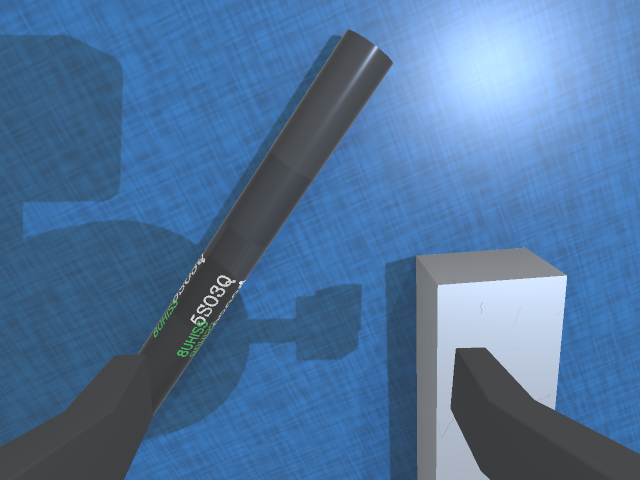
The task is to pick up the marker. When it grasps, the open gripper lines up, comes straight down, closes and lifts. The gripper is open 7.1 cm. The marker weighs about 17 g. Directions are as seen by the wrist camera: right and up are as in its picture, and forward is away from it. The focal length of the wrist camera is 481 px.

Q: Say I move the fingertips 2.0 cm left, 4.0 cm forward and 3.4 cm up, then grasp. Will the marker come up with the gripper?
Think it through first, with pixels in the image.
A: Open fingertips: (131, 238) and (356, 235)
Their height above the table: 0.6 cm
Way in: clear.
The fingers overlap it by 1.0 cm from their tips.
Width at the pads: 2.9 cm
Once gripped, the pads press on it head-on.
Weight: about 17 g
Center of mass: (240, 242), 0.2 cm horizontally from the middle of where it's gripped
The pads can hold that.
Answer: Yes
